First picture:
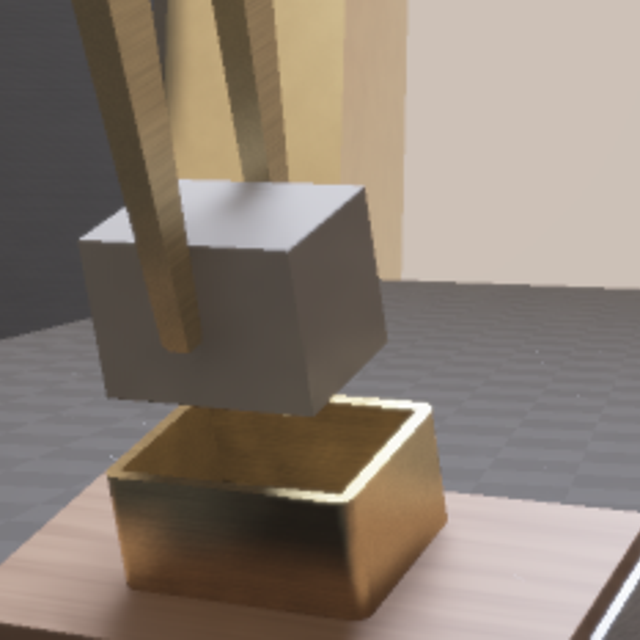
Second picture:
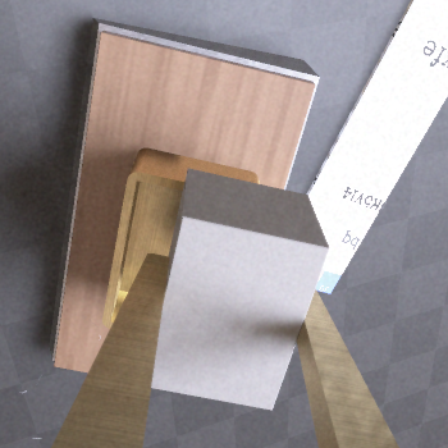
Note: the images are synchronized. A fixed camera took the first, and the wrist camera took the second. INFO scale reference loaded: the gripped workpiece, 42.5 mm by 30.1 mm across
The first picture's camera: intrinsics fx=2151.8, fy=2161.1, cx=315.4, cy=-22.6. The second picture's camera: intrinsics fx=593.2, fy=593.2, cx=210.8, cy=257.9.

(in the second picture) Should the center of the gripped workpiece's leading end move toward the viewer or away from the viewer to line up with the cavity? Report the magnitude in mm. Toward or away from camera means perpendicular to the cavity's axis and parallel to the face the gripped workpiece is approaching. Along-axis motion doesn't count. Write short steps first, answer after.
The second picture: leading end at (227, 257), cavity at (179, 267)
The first picture: leading end at (248, 370), cavity at (270, 439)
Let g be the gap along the axis, d the offset away from the second picture's camera, and s the offset to the right in the second picture
s ≈ 12.7 mm
In the second picture it looks -3.8 mm out along the axis: 0.46 g + 0.88 d - 0.08 s = -3.8
In the first picture it looks 12.7 mm out along the axis: 0.9 g - 0.16 d + 0.4 s = 12.7
Solving: g = 7.2 mm, d = -6.9 mm
Answer: 6.9 mm away
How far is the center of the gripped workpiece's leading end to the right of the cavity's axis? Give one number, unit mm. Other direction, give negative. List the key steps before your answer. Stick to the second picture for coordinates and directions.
Leading end at (227, 257), cavity at (179, 267)
Gap along the axis ≈ 7.2 mm
Pushed straight in, it lands at (227, 245)
Its miss has a component of 46.9 px to the right
Scale that way ≈ 3.68 px/mm
Offset = 46.9 / 3.68 = 12.7 mm
Answer: 12.7
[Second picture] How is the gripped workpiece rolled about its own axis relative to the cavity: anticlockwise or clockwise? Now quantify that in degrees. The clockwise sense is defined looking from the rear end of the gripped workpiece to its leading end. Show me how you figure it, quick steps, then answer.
Across its leading end, its midline runs from (170, 245) to (283, 269)
Matched to the cavity, that would run from (170, 245) to (283, 269)
So it's rolled about 0°
Answer: 0°
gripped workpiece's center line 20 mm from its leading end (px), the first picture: (231, 268)
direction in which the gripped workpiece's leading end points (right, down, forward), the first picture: [0.15, 0.96, 0.24]
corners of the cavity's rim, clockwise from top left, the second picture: (136, 180), (255, 206), (216, 342), (110, 322)
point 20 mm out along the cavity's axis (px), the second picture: (175, 304)
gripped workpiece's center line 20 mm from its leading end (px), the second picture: (229, 296)
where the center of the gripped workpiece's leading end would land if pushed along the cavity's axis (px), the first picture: (254, 407)
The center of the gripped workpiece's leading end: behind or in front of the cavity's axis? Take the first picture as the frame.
behind
